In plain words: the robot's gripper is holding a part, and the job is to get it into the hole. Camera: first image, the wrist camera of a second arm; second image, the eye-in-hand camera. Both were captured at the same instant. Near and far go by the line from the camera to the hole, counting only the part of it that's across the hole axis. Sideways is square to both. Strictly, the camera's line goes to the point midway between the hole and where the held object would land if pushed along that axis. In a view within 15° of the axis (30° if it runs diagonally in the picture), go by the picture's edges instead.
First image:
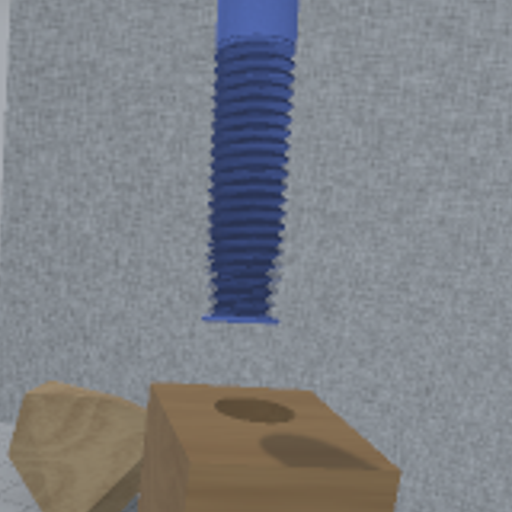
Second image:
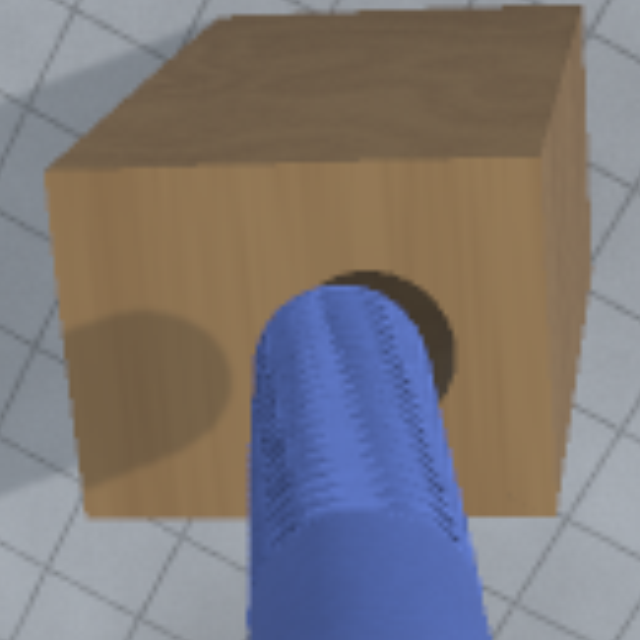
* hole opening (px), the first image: [254, 409]
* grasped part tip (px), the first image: [240, 322]
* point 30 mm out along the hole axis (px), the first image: [274, 264]
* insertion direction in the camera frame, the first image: [-0.09, 0.96, 0.27]
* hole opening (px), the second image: [371, 352]
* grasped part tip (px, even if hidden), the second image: [339, 365]
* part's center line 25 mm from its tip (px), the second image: [349, 465]
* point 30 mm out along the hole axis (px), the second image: [321, 471]
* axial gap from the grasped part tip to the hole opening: 18.0 mm
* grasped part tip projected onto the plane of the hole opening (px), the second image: [368, 301]
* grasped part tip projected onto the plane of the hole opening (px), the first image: [229, 408]
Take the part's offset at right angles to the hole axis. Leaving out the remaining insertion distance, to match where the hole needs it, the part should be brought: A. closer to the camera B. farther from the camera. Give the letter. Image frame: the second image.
B
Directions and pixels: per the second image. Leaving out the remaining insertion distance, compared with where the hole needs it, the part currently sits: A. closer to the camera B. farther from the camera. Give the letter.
A
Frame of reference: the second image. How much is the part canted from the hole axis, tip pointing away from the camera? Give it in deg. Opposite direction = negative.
6
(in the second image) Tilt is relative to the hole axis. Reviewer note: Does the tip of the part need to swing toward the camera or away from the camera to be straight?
The tip needs to swing 6° toward the camera.
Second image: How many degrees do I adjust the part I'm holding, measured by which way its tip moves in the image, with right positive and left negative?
9°
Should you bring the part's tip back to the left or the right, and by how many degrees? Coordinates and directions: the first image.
The left, 4°
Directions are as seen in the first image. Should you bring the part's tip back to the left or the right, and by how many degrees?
The left, 4°
